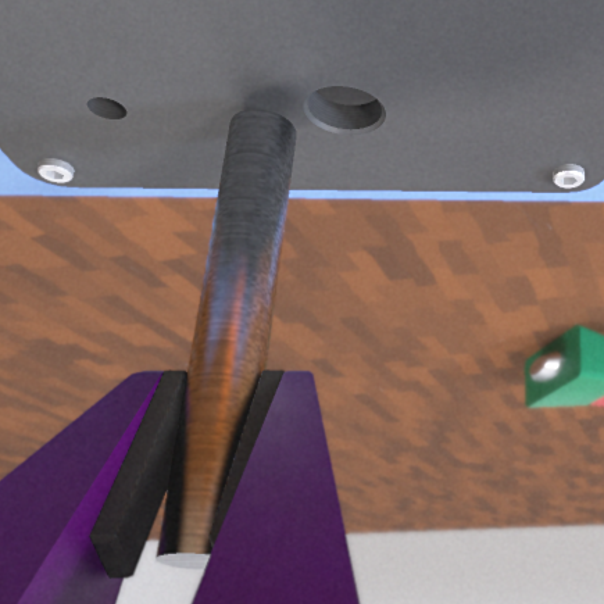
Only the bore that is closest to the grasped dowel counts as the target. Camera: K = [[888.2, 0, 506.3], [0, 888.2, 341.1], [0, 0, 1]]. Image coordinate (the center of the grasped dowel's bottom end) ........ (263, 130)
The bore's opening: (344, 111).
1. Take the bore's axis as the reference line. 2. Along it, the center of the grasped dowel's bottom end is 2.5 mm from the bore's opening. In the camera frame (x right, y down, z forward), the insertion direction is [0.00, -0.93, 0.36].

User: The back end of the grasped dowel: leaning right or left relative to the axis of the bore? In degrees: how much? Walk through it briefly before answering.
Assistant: Tip at (263, 130)
30 mm back along its center line: (227, 373)
If it were straight, that would be at (234, 381)
The difference has a component of 7.1 px left
At about 10.44 px/mm, that's 7.1 / 10.44 = 0.7 mm
Its back end leans asin(0.7 / 30) = 1° that way, so its tip points right
Answer: left, 1 degree
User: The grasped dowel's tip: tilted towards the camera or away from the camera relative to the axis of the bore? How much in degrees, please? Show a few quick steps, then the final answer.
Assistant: Tip at (263, 130)
30 mm back along its center line: (227, 373)
If it were straight, that would be at (234, 381)
The difference has a component of 7.2 px towards the camera
At about 3.09 px/mm, that's 7.2 / 3.09 = 2.3 mm
Its back end leans asin(2.3 / 30) = 4° that way, so its tip points away from the camera
Answer: away, 4 degrees
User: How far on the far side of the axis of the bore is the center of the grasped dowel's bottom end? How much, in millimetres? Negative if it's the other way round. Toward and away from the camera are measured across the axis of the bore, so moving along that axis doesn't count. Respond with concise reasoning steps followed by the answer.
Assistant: Tip at (263, 130), bore at (344, 111)
Gap along the axis ≈ 2.5 mm
Pushed straight in, it lands at (265, 112)
Its miss has a component of 12.4 px away from the camera
Scale that way ≈ 5.08 px/mm
Offset = 12.4 / 5.08 = 2.4 mm
Answer: 2.4
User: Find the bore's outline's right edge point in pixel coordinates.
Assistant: (381, 117)
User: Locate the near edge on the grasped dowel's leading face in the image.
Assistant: (264, 109)
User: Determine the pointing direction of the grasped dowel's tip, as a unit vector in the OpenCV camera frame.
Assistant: [0.00, -0.90, 0.43]
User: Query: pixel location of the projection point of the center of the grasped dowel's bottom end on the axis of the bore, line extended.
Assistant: (343, 130)
